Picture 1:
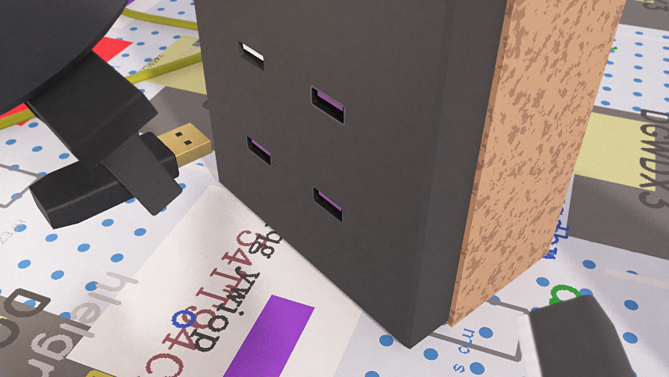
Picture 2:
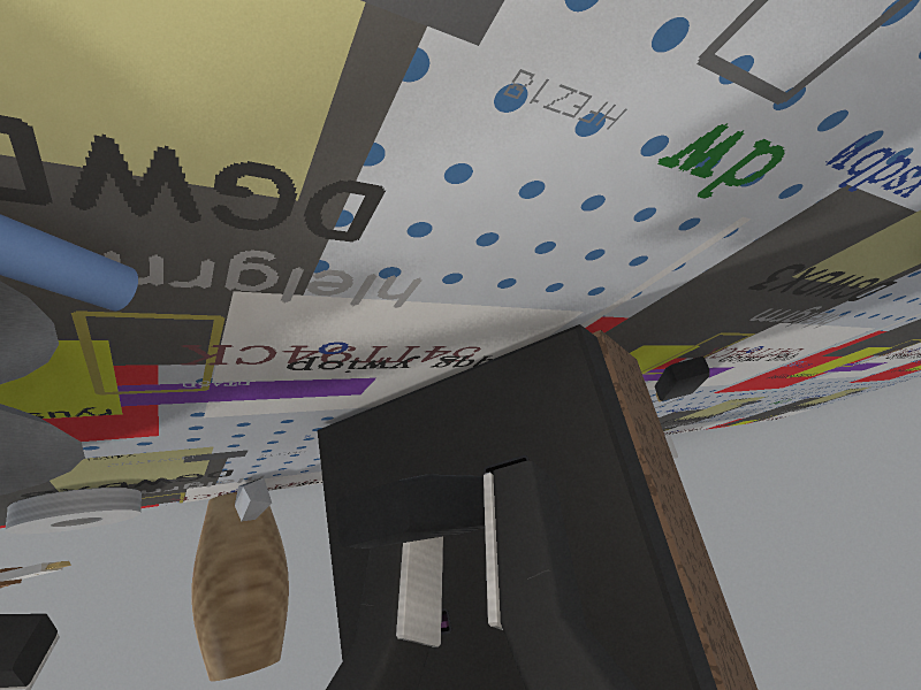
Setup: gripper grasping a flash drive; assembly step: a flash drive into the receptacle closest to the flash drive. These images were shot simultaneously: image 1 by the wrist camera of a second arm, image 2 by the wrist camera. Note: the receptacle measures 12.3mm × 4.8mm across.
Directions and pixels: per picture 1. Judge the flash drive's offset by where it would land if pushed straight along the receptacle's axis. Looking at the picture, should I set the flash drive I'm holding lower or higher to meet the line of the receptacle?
lower

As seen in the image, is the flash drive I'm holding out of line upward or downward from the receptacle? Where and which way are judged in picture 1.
upward

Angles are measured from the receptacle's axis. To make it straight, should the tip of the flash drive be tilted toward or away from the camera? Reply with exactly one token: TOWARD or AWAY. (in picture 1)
AWAY

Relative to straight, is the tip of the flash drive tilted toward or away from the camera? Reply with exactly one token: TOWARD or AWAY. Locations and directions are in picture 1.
TOWARD
